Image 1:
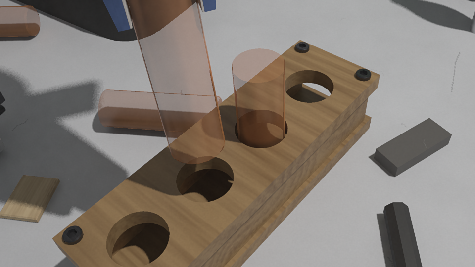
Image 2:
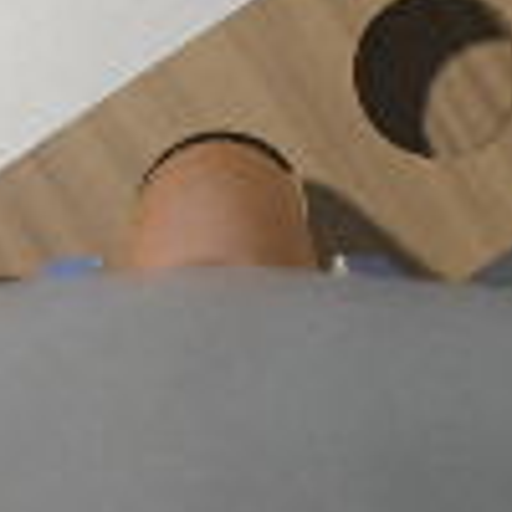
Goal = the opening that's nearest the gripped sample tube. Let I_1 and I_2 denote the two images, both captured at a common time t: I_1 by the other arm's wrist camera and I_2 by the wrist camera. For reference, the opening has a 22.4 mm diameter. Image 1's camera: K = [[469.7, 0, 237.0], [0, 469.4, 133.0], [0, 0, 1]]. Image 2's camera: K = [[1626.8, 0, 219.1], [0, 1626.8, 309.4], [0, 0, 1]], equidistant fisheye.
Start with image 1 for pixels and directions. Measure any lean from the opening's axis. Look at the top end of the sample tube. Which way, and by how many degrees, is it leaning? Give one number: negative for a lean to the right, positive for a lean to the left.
+2°
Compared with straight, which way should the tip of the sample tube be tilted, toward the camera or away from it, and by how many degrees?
Away from the camera, 9°
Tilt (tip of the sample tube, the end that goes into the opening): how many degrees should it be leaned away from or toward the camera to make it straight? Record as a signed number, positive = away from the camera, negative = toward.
9°
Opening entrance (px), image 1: (205, 178)
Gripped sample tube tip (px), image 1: (198, 147)
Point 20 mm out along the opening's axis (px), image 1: (198, 143)
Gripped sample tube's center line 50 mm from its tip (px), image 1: (166, 16)
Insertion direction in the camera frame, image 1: [0.07, 0.68, 0.73]
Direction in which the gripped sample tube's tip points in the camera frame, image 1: [0.13, 0.78, 0.61]
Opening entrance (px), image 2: (221, 217)
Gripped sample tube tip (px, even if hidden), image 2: (219, 222)
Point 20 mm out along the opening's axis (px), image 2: (216, 223)
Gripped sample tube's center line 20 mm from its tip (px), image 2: (219, 261)
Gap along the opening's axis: 18.4 mm
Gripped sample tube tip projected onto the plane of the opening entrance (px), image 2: (223, 216)
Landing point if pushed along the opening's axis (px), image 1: (204, 178)
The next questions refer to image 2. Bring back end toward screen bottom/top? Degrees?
Toward screen top, 10°
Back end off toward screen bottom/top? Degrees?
Toward screen bottom, 10°
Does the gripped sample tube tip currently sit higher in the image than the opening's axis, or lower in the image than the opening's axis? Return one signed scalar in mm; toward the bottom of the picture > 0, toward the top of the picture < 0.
0.0
